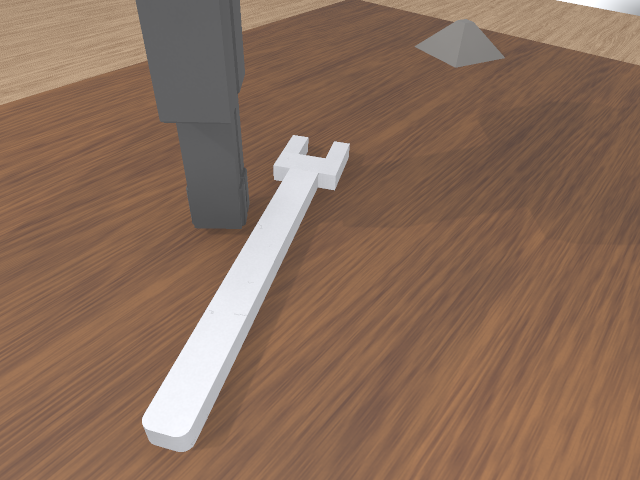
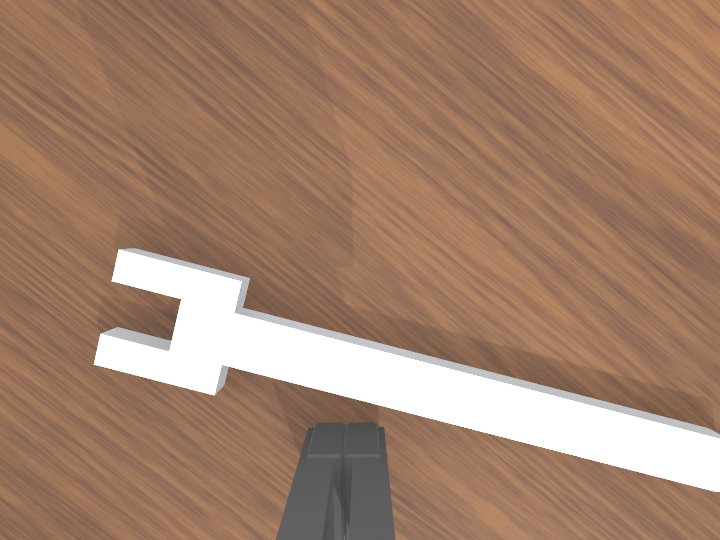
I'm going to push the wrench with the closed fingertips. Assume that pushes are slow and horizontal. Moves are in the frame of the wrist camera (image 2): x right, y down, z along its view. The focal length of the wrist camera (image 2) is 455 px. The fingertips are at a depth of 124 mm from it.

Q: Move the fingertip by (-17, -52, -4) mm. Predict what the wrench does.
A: It slides, and turns clockwise by about 20° (seen from above).
